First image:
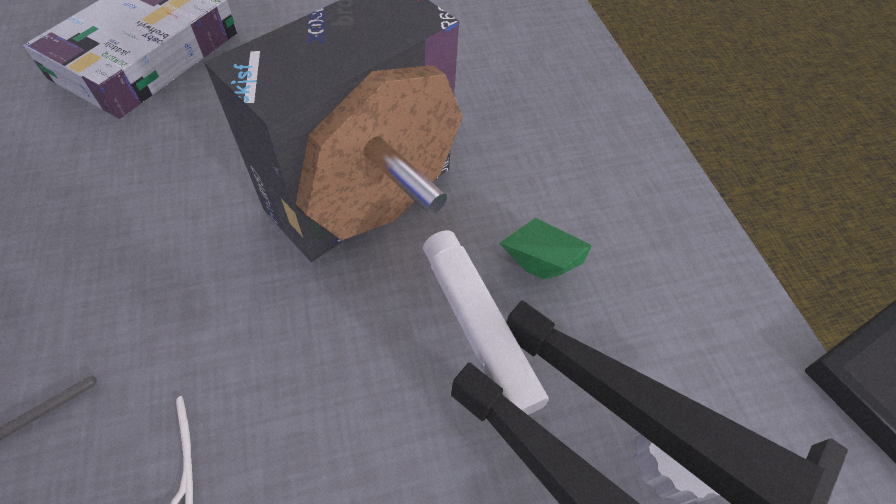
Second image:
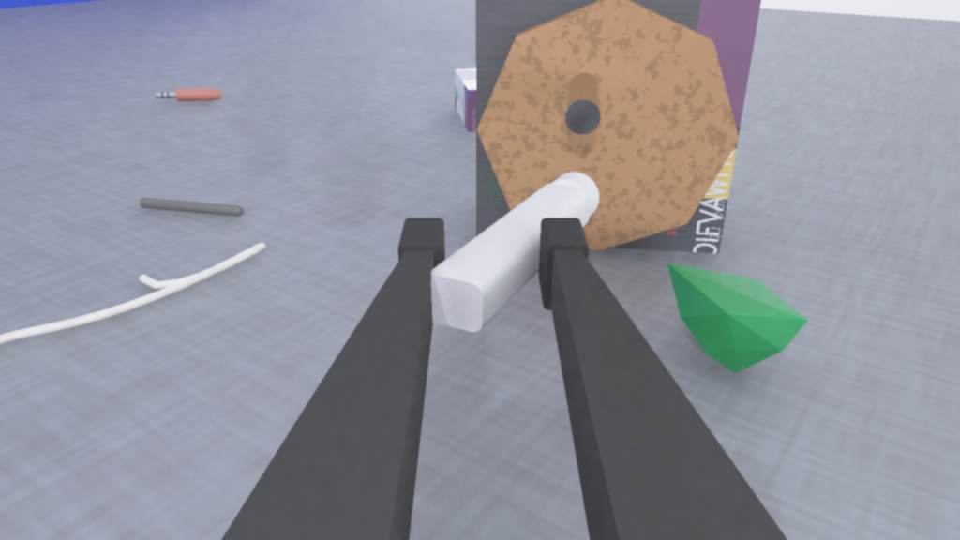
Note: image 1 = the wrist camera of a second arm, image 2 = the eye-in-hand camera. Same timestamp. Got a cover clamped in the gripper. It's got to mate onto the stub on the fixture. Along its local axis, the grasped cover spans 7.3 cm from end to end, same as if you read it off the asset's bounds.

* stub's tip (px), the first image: (437, 204)
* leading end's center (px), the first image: (438, 241)
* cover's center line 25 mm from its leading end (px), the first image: (465, 292)
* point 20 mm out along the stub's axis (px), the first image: (475, 238)
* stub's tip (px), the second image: (582, 117)
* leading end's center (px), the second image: (575, 195)
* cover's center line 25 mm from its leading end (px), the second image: (542, 224)
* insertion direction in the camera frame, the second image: [0.14, -0.44, 0.89]
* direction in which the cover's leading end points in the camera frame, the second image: [0.44, -0.37, 0.82]
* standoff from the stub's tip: 2 mm
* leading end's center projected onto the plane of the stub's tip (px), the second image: (576, 192)
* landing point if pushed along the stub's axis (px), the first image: (435, 238)
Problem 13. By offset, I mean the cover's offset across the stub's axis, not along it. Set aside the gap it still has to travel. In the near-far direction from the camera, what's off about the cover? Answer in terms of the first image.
It's too far from the camera.
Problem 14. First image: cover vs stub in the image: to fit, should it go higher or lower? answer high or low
high
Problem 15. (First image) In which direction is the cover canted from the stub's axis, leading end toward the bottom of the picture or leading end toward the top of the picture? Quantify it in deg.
15.5° up
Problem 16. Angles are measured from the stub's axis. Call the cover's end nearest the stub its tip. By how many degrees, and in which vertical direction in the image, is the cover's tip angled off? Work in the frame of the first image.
15.5° up
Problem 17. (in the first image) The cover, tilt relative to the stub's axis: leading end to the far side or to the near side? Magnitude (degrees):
10.1° to the far side
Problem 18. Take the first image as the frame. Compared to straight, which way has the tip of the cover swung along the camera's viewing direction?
Away from the camera
